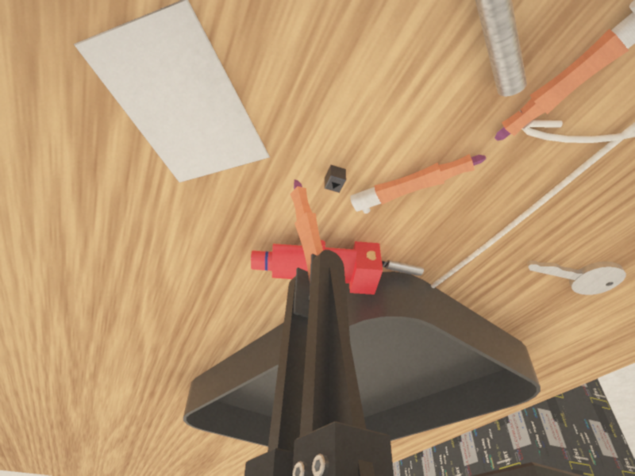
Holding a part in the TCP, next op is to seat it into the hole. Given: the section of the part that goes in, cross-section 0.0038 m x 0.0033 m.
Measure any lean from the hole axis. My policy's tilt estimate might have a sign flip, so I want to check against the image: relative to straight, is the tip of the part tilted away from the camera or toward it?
The tip is tilted toward the camera.

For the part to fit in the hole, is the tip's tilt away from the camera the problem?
No

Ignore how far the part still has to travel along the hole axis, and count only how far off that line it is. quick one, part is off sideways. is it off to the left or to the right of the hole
to the left

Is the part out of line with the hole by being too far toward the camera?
Yes

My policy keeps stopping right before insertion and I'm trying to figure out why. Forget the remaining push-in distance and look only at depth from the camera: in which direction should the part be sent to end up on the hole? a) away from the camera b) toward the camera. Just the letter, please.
a

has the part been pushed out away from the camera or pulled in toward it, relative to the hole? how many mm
pulled in toward the camera, 4.1 mm

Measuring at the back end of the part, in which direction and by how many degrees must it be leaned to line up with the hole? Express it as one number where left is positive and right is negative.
+15°

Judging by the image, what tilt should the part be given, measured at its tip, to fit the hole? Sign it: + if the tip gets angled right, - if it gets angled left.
15°

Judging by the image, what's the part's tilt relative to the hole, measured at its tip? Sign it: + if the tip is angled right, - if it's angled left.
-15°
